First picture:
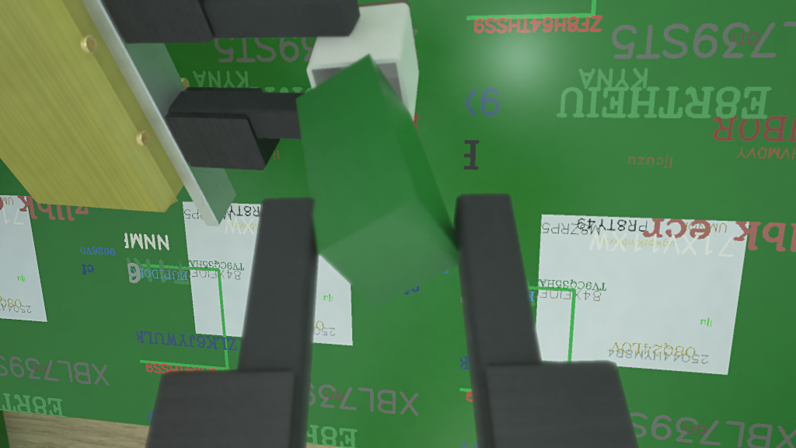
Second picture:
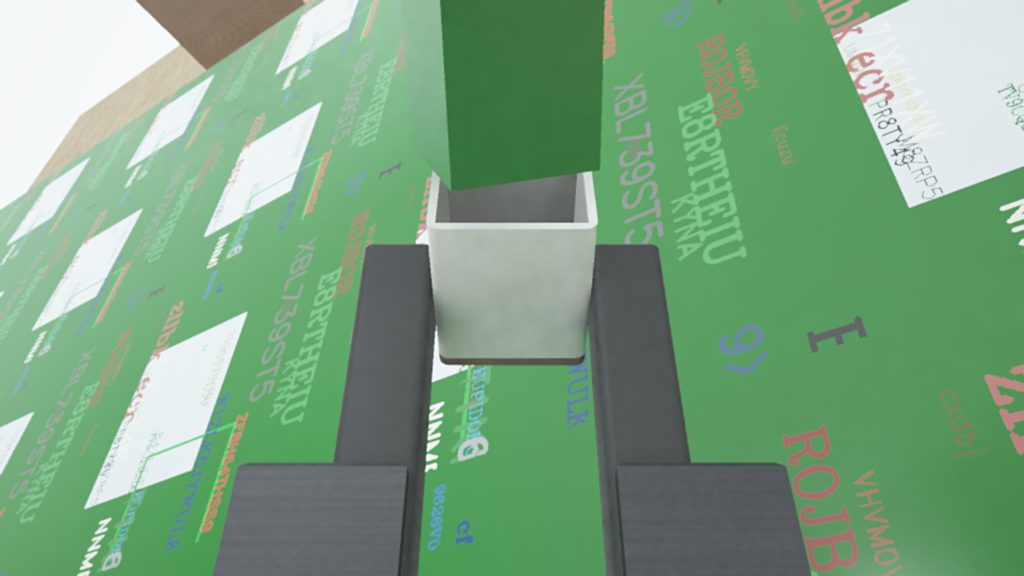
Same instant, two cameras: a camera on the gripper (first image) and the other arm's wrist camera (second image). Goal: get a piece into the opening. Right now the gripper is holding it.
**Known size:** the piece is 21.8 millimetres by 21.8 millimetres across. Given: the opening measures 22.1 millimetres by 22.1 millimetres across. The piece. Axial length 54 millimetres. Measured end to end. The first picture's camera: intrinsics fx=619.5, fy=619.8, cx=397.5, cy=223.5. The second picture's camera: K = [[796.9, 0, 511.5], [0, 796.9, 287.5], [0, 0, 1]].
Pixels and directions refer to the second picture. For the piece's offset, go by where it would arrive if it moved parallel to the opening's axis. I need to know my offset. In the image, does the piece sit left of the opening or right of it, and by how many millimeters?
Left of it, 1.5 mm
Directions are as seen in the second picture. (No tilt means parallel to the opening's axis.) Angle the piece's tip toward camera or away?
away
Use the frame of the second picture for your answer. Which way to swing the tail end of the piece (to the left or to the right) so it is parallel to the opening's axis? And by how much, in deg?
1° right
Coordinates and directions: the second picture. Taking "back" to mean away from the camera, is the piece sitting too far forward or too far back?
too far forward
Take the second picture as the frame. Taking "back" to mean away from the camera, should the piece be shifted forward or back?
back
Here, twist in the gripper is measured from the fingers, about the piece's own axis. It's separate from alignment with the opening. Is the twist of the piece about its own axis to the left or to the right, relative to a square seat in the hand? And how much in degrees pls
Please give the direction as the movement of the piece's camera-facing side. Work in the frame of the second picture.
29° right
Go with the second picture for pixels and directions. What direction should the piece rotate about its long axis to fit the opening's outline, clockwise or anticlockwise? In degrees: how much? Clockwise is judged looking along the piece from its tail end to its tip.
20° clockwise
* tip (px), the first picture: (355, 106)
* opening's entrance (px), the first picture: (361, 101)
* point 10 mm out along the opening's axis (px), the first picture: (356, 125)
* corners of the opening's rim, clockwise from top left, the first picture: (311, 69), (396, 62), (408, 131), (330, 136)
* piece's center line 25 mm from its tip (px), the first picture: (370, 166)
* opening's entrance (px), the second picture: (512, 178)
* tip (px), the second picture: (501, 158)
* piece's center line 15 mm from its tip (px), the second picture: (498, 54)
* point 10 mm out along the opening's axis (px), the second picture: (512, 121)
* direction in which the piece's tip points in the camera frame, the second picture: [0.02, 0.89, 0.45]
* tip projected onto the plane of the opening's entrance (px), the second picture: (501, 181)
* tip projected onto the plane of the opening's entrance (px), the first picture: (357, 97)
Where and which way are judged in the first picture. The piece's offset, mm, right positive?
-1.4 mm
